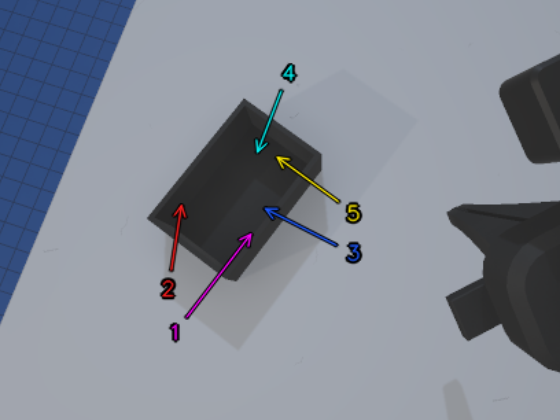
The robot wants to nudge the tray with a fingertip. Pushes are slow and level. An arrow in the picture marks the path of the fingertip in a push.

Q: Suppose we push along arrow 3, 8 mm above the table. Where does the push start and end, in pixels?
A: From [336, 245] to [265, 208]

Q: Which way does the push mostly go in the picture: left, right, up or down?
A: left

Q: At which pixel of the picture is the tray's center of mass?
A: [241, 193]

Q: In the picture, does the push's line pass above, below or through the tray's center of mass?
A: Through it

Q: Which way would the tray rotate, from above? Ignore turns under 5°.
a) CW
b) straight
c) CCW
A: b
